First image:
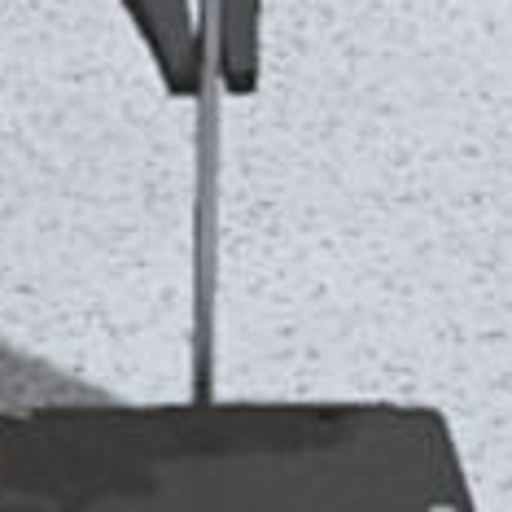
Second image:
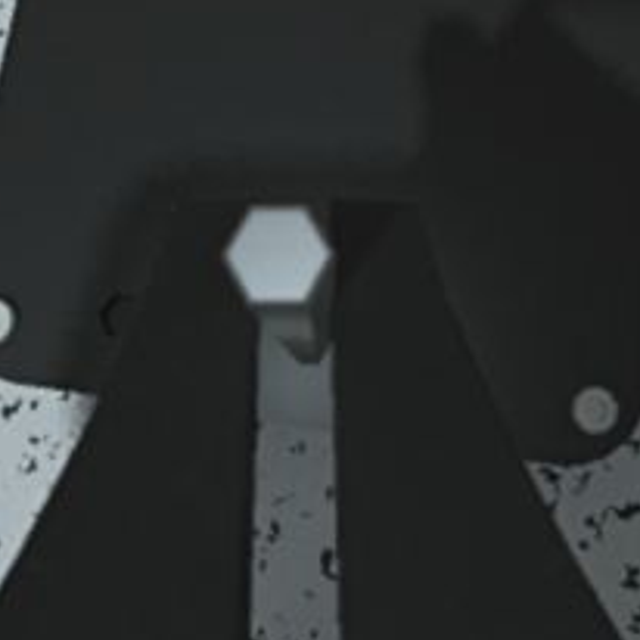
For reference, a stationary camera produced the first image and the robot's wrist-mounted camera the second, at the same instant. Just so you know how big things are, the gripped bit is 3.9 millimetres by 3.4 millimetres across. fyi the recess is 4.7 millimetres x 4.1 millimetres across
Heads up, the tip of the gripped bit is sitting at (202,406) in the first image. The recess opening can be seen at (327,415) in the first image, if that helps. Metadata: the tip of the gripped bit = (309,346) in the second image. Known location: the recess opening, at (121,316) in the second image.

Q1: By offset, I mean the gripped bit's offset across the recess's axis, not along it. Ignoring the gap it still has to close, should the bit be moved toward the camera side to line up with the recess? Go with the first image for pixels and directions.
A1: No
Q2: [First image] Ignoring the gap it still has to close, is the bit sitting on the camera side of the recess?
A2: Yes
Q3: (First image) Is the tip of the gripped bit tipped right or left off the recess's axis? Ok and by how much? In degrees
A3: Left, 1 deg
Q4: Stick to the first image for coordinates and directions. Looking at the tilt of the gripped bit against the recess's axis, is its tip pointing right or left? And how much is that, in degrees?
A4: Left, 1 deg
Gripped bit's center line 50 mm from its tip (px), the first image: (208,85)
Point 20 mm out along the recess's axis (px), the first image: (328,289)
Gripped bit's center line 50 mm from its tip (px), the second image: (297,310)
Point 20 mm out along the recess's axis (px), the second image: (85,303)
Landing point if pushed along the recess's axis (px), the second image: (309,346)
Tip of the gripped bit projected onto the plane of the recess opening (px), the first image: (203,417)
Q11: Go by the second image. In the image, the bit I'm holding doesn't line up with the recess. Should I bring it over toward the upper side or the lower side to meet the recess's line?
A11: upper
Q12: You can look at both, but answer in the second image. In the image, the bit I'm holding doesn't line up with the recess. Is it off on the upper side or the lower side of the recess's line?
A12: lower
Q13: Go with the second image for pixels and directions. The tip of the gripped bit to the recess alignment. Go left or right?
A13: Left
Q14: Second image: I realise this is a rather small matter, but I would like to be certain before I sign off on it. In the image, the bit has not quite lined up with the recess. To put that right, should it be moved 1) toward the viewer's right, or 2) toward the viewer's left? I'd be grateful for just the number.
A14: 2
